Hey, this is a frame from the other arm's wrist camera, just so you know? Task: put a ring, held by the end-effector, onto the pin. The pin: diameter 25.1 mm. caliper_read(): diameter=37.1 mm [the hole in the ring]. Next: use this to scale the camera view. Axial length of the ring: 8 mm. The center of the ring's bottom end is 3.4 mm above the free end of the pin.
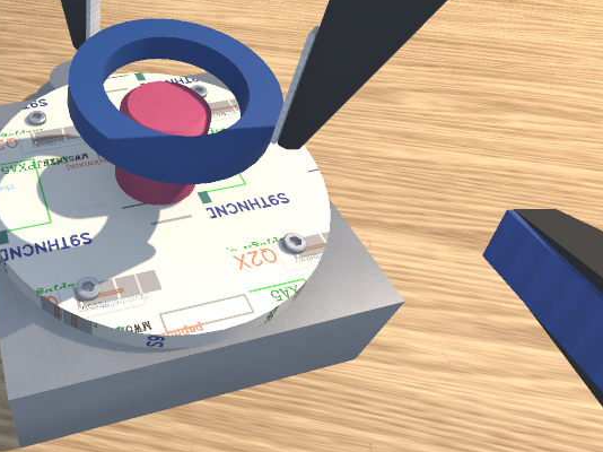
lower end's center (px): (169, 104)
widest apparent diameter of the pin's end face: 78 px
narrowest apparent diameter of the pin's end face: 49 px
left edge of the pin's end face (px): (127, 99)
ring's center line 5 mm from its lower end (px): (173, 89)
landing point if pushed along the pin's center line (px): (168, 114)

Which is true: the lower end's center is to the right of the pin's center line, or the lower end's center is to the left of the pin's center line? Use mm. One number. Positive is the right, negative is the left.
+0.9

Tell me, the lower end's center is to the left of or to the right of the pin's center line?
right

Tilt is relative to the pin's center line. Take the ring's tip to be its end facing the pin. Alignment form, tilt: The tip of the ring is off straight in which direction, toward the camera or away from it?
The tip is off straight by 3° away from the camera.

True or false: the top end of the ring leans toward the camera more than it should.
True

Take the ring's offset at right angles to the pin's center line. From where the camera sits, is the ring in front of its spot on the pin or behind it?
in front
